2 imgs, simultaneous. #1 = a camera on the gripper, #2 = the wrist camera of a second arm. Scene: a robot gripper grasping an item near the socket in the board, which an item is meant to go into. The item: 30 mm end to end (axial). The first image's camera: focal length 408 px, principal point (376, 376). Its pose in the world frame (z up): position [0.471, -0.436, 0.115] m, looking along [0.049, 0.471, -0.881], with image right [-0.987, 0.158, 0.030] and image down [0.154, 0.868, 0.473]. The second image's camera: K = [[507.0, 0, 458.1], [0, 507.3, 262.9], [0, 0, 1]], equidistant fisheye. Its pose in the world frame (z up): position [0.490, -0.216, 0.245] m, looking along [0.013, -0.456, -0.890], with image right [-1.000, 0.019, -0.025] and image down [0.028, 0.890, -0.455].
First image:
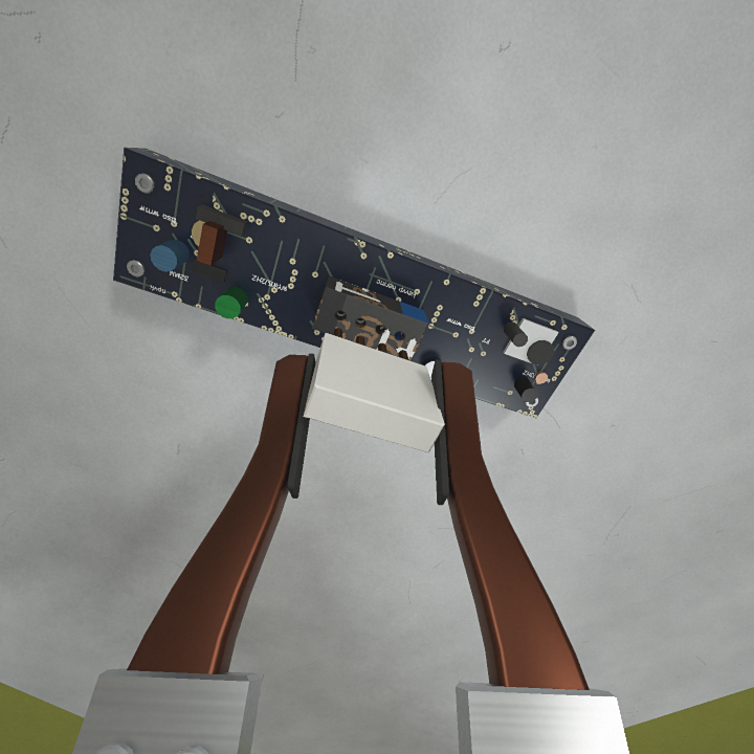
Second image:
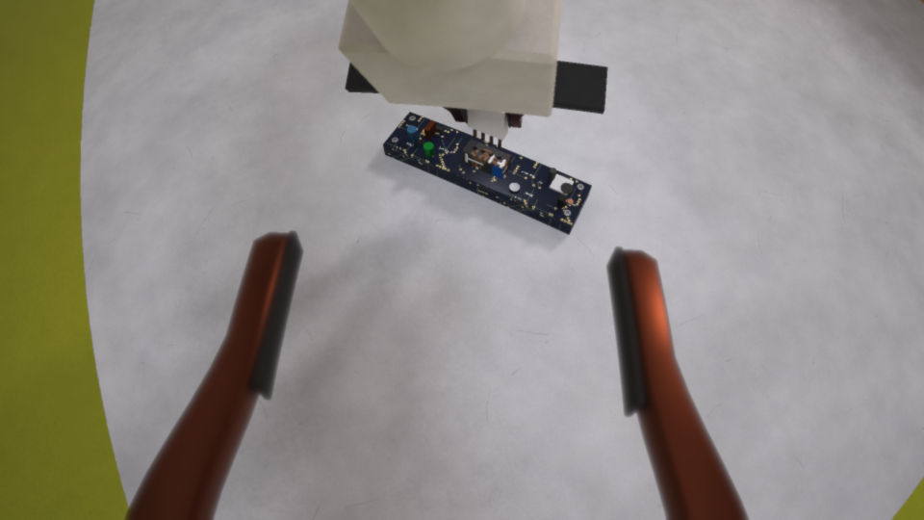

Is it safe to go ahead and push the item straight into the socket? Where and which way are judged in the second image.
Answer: Yes. It's lined up and straight, so push it straight in.
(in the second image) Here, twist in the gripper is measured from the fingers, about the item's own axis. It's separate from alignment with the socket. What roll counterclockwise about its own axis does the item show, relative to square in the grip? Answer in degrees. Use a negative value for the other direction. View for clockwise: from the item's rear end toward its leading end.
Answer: -18
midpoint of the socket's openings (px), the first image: (370, 326)
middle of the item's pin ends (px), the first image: (371, 343)
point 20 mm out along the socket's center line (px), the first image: (372, 363)
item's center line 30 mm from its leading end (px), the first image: (374, 420)
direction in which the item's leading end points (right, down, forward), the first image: [-0.03, -0.47, 0.88]
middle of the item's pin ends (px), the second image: (487, 141)
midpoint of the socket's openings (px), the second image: (486, 153)
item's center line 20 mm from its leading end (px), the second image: (487, 116)
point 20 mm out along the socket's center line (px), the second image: (487, 129)
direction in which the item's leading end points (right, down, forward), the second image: [0.02, 0.45, 0.89]
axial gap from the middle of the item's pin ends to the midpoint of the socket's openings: 10 mm
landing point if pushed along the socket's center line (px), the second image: (486, 153)
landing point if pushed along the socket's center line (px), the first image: (370, 326)
